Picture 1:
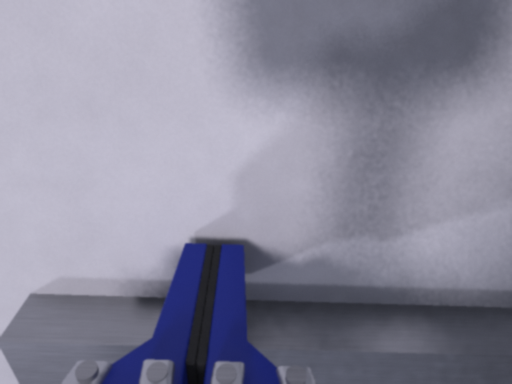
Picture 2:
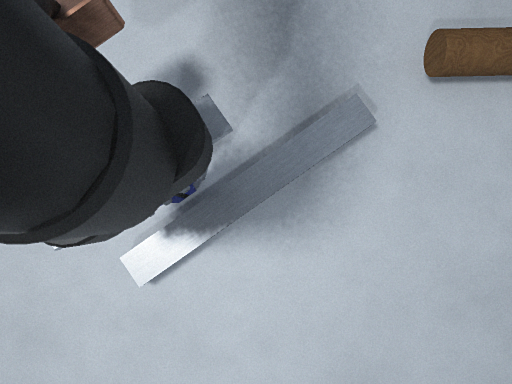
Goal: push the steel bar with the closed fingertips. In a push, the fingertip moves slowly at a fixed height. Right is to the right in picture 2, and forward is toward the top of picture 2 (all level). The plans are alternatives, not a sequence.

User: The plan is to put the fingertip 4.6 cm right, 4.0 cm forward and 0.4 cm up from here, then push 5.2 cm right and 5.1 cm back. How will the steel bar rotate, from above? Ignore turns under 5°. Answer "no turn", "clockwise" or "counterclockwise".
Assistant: clockwise

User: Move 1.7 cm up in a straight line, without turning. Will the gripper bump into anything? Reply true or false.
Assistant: false

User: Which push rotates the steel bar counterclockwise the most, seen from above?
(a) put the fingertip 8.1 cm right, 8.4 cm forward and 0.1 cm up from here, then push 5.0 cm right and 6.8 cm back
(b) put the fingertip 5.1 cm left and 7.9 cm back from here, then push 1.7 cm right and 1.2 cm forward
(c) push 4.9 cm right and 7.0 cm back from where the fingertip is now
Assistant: (c)
